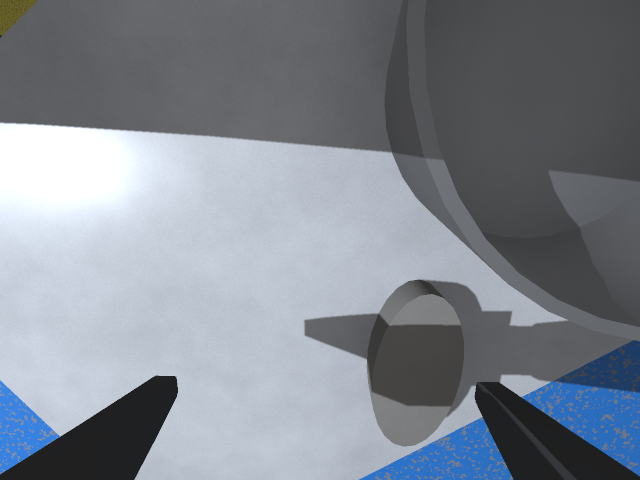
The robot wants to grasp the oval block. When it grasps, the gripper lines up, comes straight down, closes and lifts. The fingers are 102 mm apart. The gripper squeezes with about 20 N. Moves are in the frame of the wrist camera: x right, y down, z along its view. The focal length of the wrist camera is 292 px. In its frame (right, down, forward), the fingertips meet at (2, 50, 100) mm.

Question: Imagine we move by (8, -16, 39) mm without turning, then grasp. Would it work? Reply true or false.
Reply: false

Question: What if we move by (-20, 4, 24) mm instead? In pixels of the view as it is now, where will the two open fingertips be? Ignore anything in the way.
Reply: (156, 366) and (396, 370)

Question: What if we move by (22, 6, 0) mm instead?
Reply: (241, 401) and (540, 407)

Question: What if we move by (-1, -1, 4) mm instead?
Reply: (181, 376) and (467, 381)
